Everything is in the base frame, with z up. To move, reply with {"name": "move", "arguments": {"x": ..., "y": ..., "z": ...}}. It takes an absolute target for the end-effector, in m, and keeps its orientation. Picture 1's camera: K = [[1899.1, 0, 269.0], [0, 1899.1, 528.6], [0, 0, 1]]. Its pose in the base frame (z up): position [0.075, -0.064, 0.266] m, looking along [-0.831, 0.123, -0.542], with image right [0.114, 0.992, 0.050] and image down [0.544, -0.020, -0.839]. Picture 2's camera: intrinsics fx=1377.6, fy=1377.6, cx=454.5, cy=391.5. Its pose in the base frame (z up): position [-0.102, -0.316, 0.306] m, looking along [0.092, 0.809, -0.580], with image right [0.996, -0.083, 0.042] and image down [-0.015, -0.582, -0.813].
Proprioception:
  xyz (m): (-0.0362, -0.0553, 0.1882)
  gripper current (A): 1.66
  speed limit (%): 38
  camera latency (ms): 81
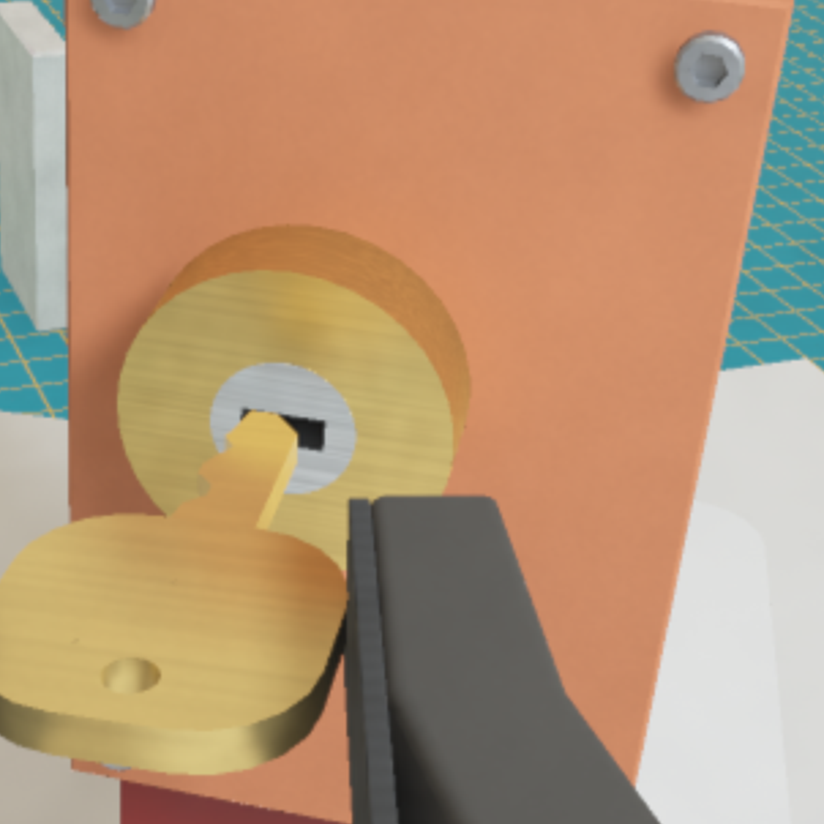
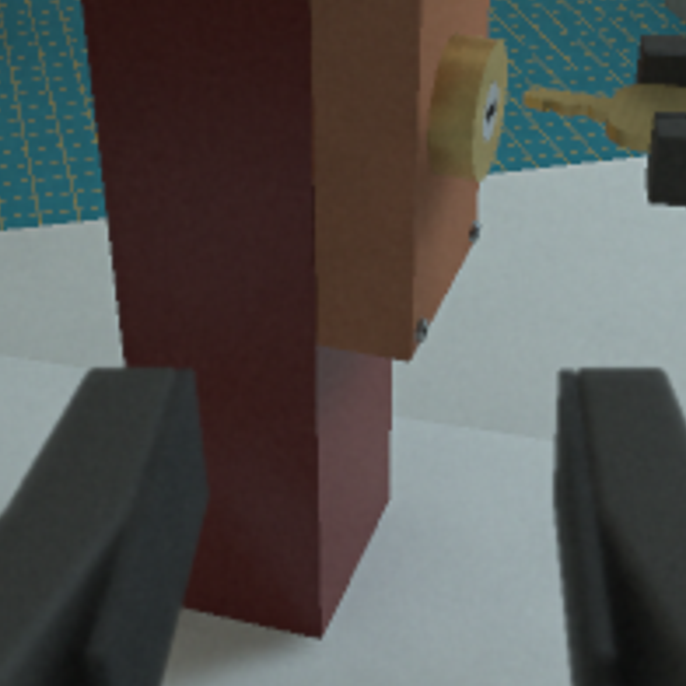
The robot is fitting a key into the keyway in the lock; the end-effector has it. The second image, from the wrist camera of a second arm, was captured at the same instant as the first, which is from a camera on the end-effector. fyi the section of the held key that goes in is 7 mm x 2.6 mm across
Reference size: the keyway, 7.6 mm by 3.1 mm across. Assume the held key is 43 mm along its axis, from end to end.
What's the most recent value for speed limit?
38%

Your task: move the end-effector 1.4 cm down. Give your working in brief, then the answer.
Now at (-0.0362, -0.0553, 0.1882)
Move by (0.0000, 0.0000, -0.0140)
x: -0.0362 + 0.0000 = -0.0362
y: -0.0553 + 0.0000 = -0.0553
z: 0.1882 - 0.0140 = 0.1742
Answer: {"name": "move", "arguments": {"x": -0.0362, "y": -0.0553, "z": 0.1742}}
